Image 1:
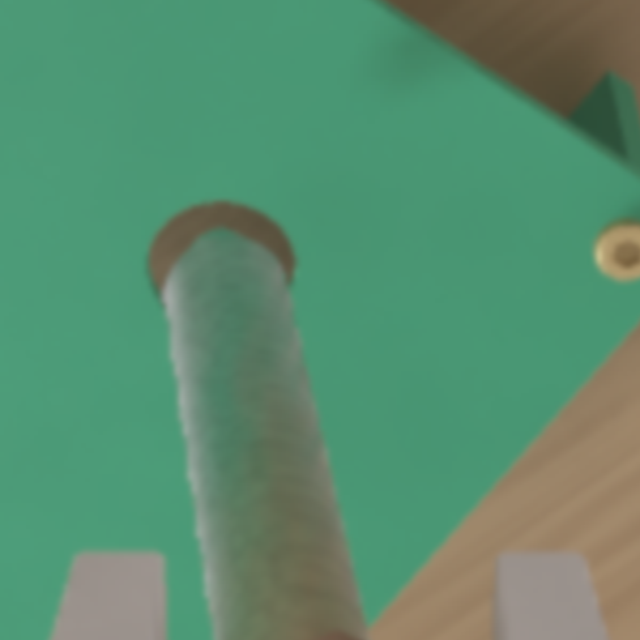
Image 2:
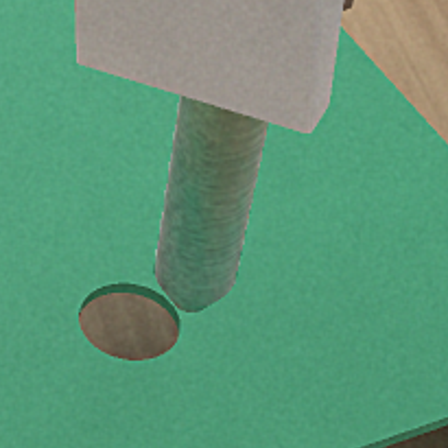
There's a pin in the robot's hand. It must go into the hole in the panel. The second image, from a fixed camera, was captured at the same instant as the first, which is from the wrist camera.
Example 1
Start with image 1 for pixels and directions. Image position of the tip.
(218,253)
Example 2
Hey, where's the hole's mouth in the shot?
(221,267)
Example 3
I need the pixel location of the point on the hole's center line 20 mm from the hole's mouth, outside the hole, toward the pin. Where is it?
(210,408)
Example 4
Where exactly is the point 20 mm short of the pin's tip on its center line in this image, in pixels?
(246,400)
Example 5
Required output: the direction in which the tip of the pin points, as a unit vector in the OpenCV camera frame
[-0.14, -0.33, 0.93]
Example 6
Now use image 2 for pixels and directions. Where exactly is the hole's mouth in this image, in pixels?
(129,321)
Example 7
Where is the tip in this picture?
(190,297)
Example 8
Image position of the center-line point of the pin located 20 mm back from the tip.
(208,197)
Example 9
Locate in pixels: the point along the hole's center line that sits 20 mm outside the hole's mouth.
(153,210)
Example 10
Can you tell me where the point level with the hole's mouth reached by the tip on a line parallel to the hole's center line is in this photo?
(178,344)
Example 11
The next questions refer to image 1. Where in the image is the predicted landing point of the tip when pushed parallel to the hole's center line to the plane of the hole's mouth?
(223,196)
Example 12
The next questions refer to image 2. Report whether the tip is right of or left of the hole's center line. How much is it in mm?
Right, 6 mm
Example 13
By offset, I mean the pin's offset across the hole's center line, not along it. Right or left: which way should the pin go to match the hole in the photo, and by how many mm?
Left, 6 mm
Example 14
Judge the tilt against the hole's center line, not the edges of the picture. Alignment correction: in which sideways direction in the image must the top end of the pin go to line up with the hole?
Right
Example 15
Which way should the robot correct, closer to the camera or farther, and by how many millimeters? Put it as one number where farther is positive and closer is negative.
+2 mm
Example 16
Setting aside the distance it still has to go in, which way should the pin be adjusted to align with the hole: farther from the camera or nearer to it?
Farther
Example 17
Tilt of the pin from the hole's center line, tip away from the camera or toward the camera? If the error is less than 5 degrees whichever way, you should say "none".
Away
